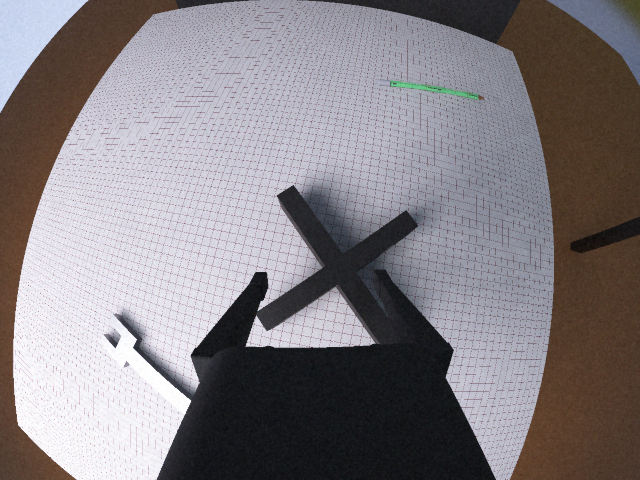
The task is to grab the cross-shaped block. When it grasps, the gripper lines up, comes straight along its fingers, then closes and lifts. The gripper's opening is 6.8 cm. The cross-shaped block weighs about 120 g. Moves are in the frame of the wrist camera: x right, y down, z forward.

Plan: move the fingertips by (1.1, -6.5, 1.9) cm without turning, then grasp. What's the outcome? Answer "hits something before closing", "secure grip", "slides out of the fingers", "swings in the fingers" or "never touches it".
never touches it
